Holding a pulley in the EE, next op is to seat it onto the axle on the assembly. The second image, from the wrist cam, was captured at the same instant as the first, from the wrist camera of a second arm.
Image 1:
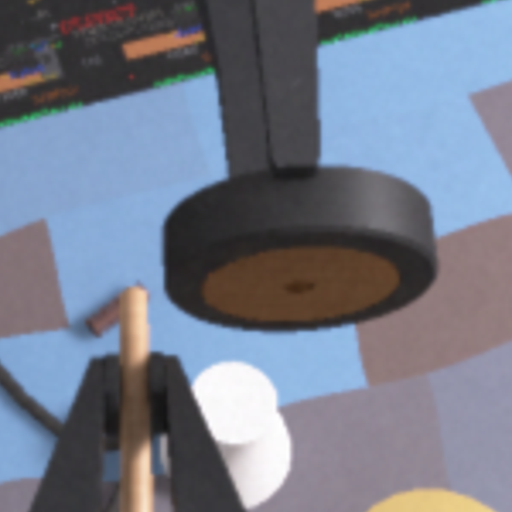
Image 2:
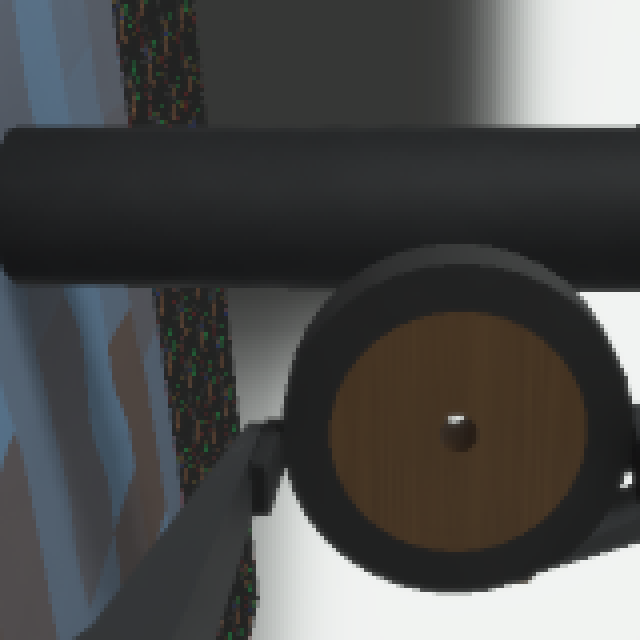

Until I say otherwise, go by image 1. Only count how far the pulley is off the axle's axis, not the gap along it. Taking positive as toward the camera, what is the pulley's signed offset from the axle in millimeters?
-12.1 mm
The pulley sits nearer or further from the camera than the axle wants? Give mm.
Further, 12.1 mm.
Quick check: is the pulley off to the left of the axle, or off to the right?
It's off to the right.
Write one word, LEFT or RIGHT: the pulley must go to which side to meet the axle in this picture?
LEFT
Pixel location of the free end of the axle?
(133, 289)
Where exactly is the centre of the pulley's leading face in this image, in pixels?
(299, 287)
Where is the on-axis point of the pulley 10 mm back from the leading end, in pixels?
(295, 232)
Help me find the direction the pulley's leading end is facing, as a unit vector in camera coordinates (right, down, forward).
[0.01, 0.92, -0.39]
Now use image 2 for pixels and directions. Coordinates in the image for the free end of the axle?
(521, 574)
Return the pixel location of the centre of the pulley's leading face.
(454, 403)
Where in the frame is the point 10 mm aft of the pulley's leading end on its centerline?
(458, 431)
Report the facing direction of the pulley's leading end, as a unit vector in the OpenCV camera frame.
[-0.04, -0.27, 0.96]
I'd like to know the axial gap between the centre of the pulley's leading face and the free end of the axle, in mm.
4.4 mm
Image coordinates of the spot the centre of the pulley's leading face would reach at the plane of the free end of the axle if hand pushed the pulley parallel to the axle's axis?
(453, 392)
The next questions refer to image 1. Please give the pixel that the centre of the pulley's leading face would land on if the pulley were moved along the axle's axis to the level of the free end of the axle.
(301, 311)
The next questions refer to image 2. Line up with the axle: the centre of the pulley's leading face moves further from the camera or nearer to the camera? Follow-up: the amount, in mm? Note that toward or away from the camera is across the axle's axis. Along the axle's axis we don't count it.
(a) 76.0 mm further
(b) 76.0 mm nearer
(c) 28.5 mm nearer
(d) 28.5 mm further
d
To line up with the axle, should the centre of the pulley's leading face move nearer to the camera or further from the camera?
Further
